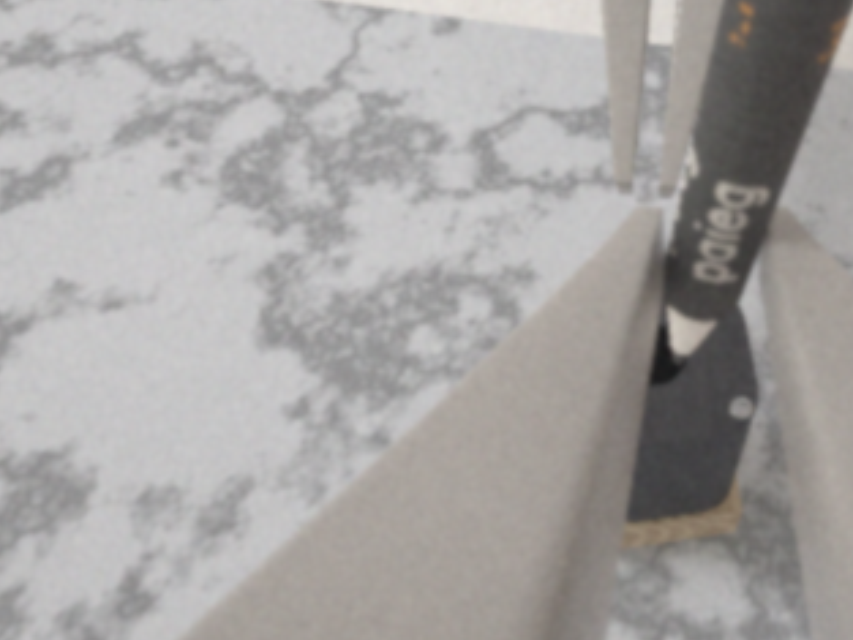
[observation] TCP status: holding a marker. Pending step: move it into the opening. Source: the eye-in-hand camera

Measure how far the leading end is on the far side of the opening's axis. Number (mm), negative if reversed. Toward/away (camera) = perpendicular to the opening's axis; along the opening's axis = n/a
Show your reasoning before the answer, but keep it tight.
Leading end at (678, 361), opening at (654, 354)
Gap along the axis ≈ 23.4 mm
Pushed straight in, it lands at (674, 402)
Its miss has a component of 47.2 px closer to the camera
Scale that way ≈ 3.69 px/mm
Offset = 47.2 / 3.69 = 12.8 mm
Answer: -12.8
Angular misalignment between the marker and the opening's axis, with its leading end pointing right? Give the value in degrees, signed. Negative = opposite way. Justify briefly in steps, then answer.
Leading end at (678, 361)
50 mm back along its center line: (718, 228)
If it were straight, that would be at (689, 235)
The difference has a component of 29.2 px right
At about 5.67 px/mm, that's 29.2 / 5.67 = 5.1 mm
Its back end leans asin(5.1 / 50) = 6° that way, so its leading end points left
Answer: -6
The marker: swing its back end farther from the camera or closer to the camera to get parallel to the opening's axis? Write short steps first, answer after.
If it were straight, the marker would be seen about 25° from end-on
It's seen about 28° from end-on
Its back end leans 28 - 25 = 3° farther from the camera, so its leading end points closer to the camera
Answer: Closer
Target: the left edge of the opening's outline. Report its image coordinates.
(620, 352)
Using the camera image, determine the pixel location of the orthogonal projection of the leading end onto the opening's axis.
(655, 310)
